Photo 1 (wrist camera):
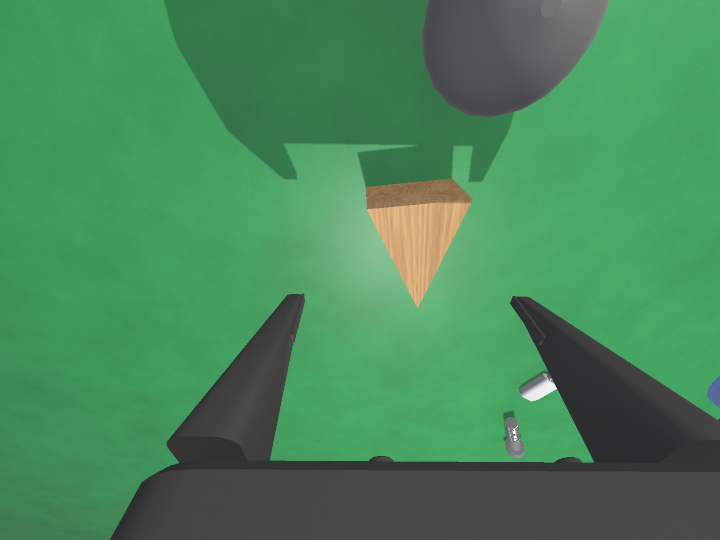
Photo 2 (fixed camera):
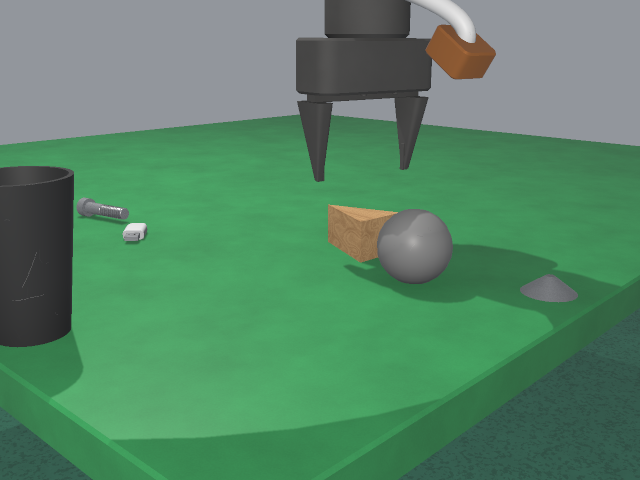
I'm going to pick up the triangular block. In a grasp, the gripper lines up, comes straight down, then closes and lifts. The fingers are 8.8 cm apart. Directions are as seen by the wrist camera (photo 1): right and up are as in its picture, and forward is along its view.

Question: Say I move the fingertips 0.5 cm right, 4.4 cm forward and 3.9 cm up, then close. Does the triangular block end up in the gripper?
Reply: Yes.

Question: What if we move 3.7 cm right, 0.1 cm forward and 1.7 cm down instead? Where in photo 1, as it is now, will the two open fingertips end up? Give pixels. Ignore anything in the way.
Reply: [390, 336] and [594, 338]

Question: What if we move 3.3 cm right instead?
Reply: [381, 297] and [587, 299]

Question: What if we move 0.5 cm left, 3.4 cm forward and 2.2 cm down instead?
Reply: [308, 330] and [467, 331]

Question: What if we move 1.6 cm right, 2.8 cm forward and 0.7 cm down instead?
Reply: [344, 306] and [511, 308]
